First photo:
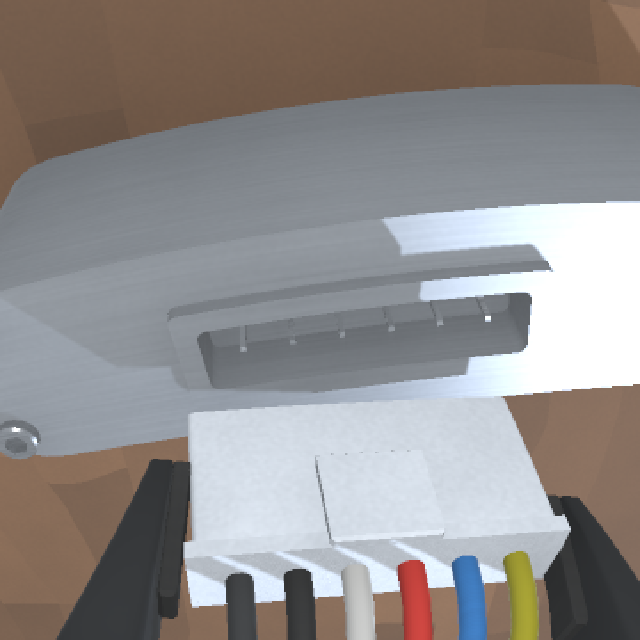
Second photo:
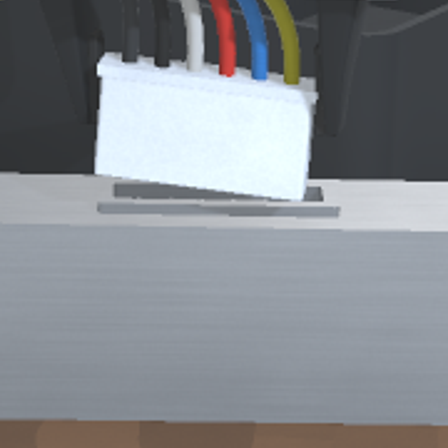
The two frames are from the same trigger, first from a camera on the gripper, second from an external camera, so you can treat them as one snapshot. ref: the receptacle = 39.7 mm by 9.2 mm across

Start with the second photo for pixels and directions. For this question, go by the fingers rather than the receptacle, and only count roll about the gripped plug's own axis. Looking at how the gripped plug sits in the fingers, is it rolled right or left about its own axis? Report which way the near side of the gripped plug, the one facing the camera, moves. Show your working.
Across its leading end, its midline runs from [97, 168] to [304, 195]
Square in the fingers, that would run from [99, 165] to [302, 198]
So it's rolled about 6° right
Answer: Right

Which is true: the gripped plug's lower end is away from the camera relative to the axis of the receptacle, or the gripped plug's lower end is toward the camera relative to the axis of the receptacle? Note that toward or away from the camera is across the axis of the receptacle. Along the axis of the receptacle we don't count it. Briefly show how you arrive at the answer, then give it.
The second photo: leading end at [200, 181], receptacle at [218, 192]
The first photo: leading end at [349, 426], receptacle at [368, 339]
Let g be the gap along the axis, d the offset away from the second photo's camera, and s the offset to the right in the second photo
s ≈ -3.4 mm
In the second photo it looks 1.8 mm out along the axis: 0.95 g + 0.32 d = 1.8
In the first photo it looks 9.9 mm out along the axis: 0.63 g - 0.77 d + 0.09 s = 9.9
Solving: g = 5.0 mm, d = -9.2 mm
Answer: Toward

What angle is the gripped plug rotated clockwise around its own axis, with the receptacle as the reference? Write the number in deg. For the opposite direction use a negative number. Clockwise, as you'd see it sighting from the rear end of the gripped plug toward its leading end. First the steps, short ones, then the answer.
Across its leading end, its midline runs from [97, 168] to [304, 195]
Matched to the receptacle, that would run from [95, 173] to [304, 190]
So it's rolled about 9° clockwise
Answer: +9

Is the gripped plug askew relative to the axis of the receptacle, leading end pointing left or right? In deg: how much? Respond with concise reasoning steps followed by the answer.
Leading end at [200, 181]
20 mm back along its center line: [210, 78]
If it were straight, that would be at [202, 78]
The difference has a component of 7.1 px right
At about 5.46 px/mm, that's 7.1 / 5.46 = 1.3 mm
Its rear end leans asin(1.3 / 20) = 4° that way, so its leading end points left
Answer: Left, 4 deg
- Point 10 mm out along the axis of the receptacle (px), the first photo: [380, 395]
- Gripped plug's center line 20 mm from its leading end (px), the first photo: [380, 559]
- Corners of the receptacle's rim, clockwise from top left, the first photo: [195, 333], [532, 291], [526, 351], [212, 390]
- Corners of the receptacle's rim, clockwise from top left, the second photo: [113, 182], [321, 186], [324, 202], [112, 198]
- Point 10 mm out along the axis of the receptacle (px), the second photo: [219, 142]
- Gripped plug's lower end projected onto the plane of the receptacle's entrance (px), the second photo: [199, 207]
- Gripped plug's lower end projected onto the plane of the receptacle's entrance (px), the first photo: [345, 398]

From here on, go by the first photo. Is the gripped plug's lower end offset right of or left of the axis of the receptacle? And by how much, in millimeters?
Left, 4.2 mm
